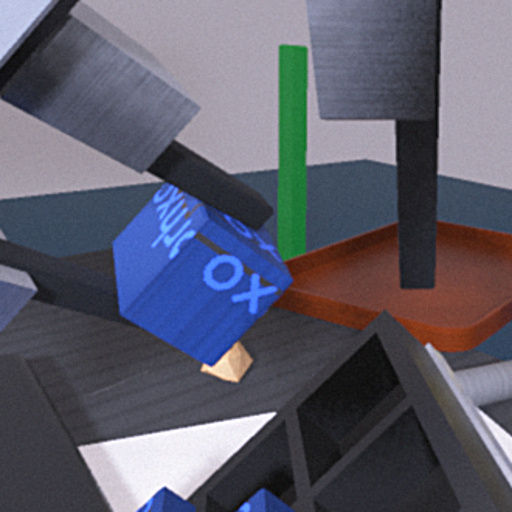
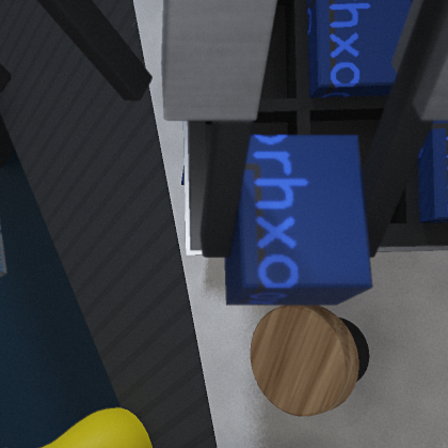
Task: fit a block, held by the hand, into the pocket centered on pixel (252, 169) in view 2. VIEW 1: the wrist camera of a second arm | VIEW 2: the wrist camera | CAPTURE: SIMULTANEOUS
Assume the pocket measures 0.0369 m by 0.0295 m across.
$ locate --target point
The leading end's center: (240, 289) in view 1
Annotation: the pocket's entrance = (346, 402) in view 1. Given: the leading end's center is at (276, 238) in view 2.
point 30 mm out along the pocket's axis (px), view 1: (255, 324)
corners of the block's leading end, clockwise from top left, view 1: (262, 224), (292, 282), (215, 365), (195, 296)
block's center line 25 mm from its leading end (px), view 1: (159, 234)
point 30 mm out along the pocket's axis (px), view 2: (266, 152)
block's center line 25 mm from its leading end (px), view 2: (301, 210)
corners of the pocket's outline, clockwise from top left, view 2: (204, 113), (296, 110), (299, 225), (207, 227)
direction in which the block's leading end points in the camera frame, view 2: [0.00, 0.24, 0.97]
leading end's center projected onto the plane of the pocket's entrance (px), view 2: (259, 242)
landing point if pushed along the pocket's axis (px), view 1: (328, 366)
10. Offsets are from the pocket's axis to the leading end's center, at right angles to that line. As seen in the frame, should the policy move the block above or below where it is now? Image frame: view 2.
Above
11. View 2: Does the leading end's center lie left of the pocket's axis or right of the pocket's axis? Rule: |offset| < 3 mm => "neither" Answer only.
neither
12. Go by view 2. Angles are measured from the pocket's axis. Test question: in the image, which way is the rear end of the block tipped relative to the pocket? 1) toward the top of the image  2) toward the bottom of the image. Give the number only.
1
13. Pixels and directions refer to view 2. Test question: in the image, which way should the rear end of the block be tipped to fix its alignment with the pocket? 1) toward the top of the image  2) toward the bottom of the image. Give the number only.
2
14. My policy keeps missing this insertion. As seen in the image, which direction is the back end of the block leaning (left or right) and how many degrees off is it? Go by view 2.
Right, 3 degrees
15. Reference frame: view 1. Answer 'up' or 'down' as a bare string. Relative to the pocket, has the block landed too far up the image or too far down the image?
up
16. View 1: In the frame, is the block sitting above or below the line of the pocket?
Above
